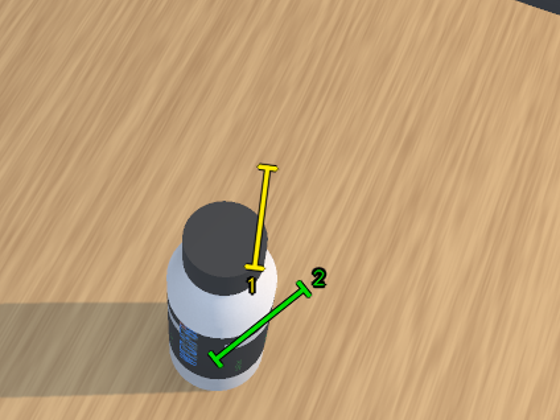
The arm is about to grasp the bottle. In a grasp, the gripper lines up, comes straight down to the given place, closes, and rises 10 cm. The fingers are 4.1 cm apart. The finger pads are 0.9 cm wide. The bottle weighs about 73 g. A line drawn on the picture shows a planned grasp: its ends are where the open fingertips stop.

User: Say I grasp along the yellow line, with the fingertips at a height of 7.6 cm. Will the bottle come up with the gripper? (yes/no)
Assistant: no
